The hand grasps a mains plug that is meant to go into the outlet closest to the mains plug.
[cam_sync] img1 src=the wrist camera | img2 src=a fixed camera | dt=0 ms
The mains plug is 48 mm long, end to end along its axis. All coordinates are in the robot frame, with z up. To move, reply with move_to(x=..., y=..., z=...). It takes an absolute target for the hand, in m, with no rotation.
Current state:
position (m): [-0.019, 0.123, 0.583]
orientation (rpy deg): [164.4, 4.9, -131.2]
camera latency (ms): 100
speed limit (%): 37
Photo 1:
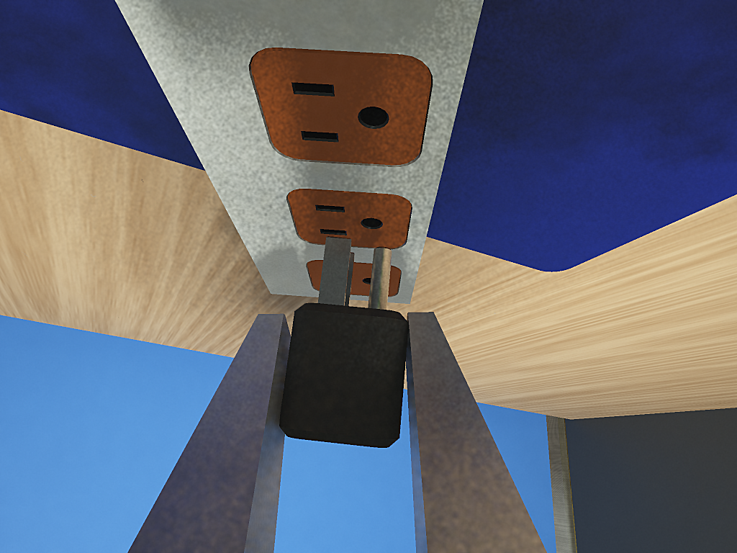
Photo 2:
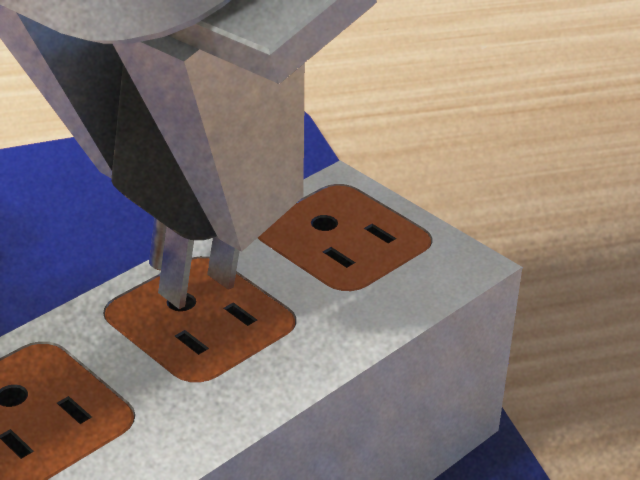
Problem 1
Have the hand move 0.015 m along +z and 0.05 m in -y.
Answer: move_to(x=-0.019, y=0.073, z=0.598)
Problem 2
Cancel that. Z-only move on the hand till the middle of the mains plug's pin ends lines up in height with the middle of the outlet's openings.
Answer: move_to(x=-0.019, y=0.123, z=0.575)
